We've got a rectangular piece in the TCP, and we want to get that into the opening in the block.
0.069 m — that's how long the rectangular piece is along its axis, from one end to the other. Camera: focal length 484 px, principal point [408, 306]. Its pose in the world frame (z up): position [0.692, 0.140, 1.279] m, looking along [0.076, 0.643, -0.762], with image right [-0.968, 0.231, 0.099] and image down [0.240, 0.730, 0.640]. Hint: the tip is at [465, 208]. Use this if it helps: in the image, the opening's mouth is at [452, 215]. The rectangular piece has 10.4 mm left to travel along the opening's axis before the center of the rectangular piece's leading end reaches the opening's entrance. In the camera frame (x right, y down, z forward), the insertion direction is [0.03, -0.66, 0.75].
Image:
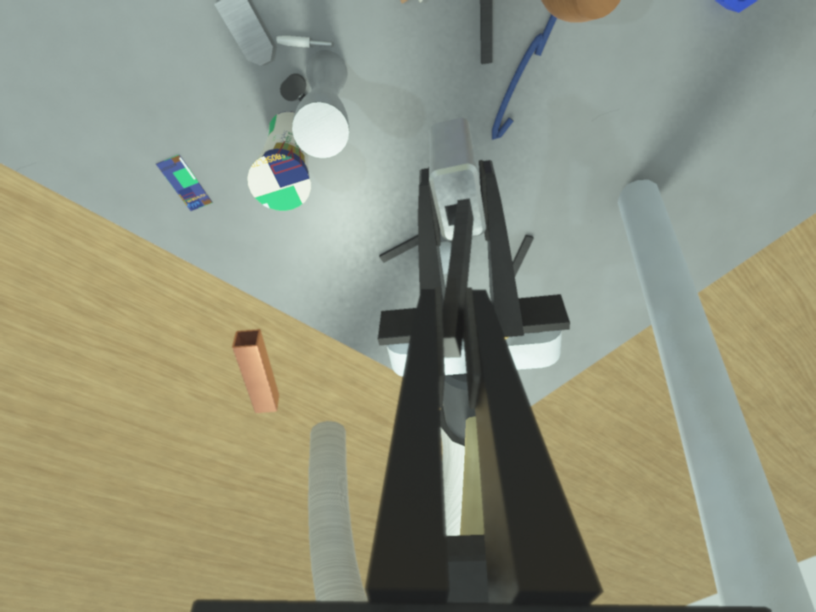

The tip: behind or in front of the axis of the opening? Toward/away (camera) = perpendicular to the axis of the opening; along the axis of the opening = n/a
In front

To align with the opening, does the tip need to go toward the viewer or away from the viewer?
Away

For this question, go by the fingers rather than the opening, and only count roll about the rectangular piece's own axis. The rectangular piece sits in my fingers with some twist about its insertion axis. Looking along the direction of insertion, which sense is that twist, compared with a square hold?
Counterclockwise

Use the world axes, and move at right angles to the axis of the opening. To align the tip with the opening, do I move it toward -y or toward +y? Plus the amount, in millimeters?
8 mm +y

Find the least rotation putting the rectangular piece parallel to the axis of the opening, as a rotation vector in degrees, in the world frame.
[4, -8, -1]

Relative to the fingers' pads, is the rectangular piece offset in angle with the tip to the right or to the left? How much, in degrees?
8° right

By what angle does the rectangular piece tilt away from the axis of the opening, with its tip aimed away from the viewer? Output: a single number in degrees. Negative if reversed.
-4

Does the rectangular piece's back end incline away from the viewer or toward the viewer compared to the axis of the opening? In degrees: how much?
4° away

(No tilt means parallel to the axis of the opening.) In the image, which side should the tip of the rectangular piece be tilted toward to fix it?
Left

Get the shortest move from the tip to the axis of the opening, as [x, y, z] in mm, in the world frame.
[6.0, 7.8, -0.7]

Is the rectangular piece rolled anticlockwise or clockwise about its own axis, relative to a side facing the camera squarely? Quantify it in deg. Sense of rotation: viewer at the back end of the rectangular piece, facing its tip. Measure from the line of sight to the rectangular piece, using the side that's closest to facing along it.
15° anticlockwise

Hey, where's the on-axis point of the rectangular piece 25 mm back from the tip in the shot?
[461, 250]

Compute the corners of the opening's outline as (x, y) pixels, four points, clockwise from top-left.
[444, 206], [457, 203], [460, 224], [448, 226]

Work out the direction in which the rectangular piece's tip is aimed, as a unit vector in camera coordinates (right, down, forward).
[0.15, -0.72, 0.68]

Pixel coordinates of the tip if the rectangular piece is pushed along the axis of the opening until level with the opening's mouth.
[464, 195]
